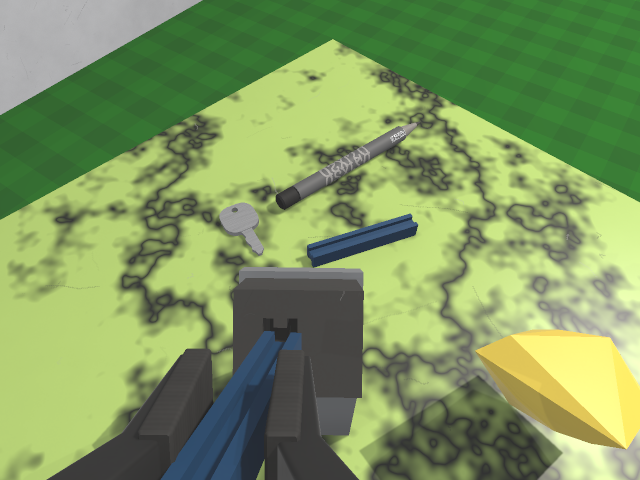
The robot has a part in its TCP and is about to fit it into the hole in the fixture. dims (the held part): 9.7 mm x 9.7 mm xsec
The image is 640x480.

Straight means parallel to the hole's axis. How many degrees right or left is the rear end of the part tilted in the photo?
8.4° left.

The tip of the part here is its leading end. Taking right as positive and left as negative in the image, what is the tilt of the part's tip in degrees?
8.4°

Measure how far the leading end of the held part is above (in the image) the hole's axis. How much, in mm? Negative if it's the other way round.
0

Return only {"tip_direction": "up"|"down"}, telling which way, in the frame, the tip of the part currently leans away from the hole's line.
{"tip_direction": "up"}

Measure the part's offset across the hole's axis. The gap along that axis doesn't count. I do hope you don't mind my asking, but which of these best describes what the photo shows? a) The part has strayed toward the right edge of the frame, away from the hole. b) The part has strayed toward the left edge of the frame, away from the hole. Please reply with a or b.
a
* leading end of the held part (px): [283, 348]
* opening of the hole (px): [280, 335]
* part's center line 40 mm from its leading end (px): [236, 435]
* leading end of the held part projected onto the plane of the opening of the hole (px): [286, 335]
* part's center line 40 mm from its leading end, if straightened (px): [268, 409]
